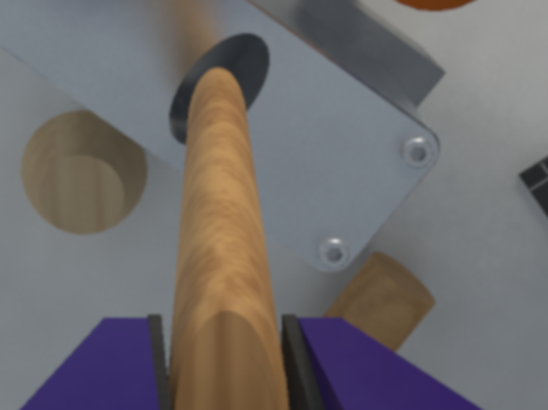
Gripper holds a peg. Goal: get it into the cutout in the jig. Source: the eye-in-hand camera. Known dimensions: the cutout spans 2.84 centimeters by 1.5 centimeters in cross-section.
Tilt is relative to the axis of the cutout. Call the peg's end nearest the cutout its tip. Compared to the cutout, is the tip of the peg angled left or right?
Right.
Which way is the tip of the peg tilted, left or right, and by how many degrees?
Right, 3 degrees
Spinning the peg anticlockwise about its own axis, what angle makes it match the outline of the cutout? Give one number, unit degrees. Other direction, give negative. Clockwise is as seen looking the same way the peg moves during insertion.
-36
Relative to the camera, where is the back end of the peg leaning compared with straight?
Toward the camera
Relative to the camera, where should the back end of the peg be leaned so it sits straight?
Away from the camera
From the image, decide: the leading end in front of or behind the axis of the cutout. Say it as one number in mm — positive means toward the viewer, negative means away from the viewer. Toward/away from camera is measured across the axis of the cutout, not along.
-7.3
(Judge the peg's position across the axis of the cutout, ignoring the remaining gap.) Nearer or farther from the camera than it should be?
farther
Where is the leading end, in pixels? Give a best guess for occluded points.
[217, 127]
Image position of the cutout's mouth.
[218, 90]
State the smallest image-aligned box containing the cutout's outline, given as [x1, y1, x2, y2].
[168, 33, 269, 145]
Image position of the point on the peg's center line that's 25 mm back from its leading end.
[218, 162]
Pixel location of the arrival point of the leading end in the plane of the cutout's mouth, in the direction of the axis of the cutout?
[216, 124]
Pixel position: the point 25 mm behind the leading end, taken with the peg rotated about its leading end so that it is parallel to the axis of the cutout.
[228, 177]
